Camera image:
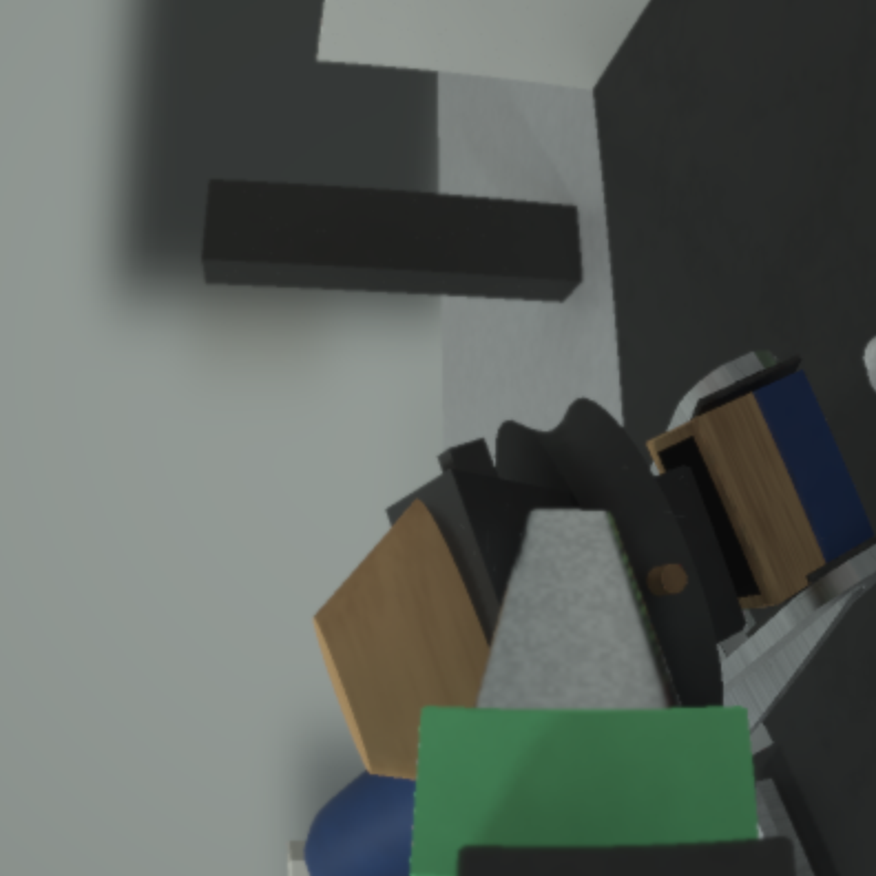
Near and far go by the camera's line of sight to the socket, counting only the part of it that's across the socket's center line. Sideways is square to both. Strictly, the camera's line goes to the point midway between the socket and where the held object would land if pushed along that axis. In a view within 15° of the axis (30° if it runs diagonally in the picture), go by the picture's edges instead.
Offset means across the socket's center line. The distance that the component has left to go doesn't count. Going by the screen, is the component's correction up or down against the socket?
The correction is up on the screen.
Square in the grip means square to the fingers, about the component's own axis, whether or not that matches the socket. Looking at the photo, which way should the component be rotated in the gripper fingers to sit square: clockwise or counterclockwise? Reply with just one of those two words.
counterclockwise
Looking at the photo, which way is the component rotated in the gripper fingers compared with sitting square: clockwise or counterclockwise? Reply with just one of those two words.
clockwise
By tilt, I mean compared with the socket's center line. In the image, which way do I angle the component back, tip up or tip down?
Tip up
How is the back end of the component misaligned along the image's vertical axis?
Tilted up
